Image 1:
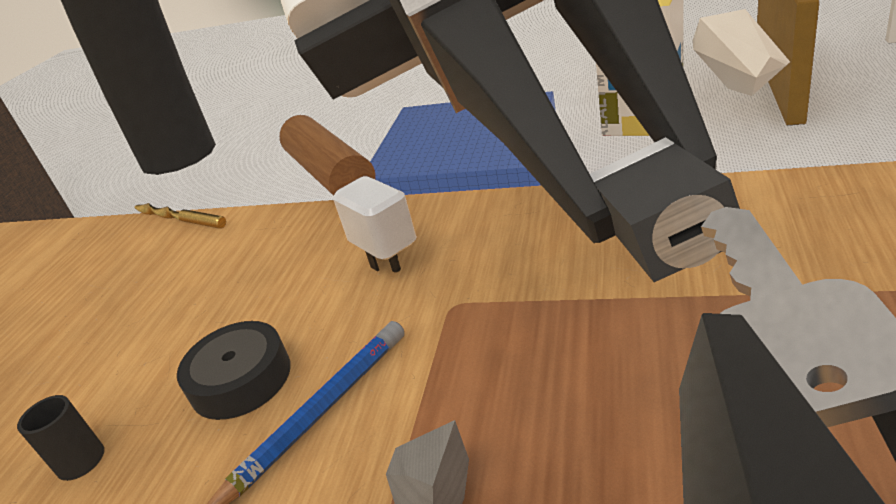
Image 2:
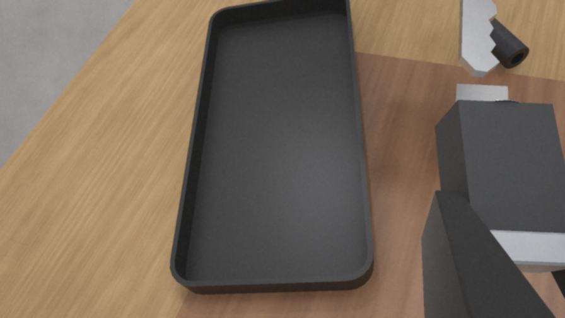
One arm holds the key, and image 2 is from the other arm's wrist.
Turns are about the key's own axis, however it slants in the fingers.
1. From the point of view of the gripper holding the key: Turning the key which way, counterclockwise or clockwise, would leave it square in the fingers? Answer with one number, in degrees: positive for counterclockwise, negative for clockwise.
-27
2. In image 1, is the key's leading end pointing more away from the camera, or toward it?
Away
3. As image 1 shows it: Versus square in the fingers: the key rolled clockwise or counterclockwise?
Counterclockwise
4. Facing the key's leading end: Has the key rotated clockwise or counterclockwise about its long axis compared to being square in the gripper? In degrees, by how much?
Clockwise, 27°
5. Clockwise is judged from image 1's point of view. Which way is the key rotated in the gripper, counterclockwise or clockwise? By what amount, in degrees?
Counterclockwise, 27°
